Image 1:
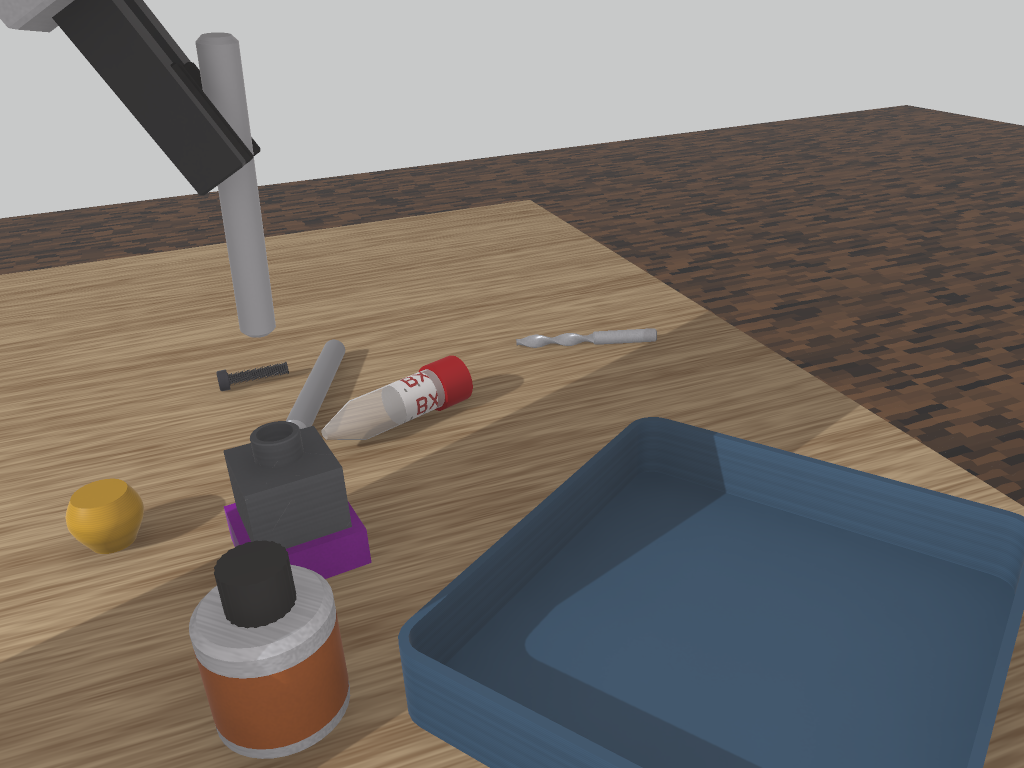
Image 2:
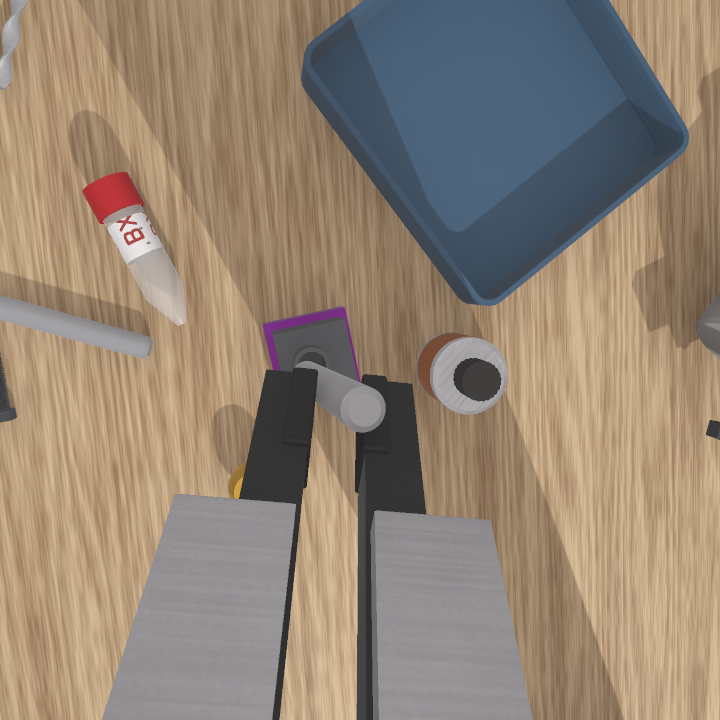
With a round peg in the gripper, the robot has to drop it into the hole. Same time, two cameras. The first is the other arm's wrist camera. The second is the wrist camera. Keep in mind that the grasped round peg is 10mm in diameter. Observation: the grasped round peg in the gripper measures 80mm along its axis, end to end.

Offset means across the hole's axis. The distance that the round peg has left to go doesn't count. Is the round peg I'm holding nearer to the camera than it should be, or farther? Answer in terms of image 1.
It's farther than it should be.
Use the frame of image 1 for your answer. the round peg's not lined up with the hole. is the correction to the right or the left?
to the left
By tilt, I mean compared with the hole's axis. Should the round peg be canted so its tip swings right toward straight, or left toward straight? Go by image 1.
Right
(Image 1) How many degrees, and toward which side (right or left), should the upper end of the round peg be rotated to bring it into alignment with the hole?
3° to the left
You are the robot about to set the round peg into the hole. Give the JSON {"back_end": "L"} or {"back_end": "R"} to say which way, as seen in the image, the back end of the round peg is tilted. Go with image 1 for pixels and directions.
{"back_end": "R"}
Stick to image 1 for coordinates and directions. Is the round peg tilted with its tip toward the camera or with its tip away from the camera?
It's tilted 6° with its tip away from the camera.
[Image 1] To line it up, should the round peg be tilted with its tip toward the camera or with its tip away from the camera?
Tilt it 6° with its tip toward the camera.
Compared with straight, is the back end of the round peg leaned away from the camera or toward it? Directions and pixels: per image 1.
Toward the camera
